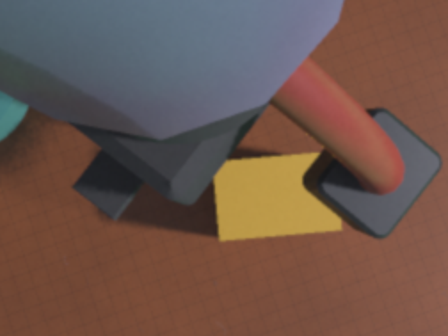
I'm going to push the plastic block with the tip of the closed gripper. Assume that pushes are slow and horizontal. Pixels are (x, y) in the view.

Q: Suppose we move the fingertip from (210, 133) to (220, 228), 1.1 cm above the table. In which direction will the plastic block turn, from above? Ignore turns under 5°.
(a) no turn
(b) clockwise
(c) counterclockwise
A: c

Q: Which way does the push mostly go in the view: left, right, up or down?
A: down
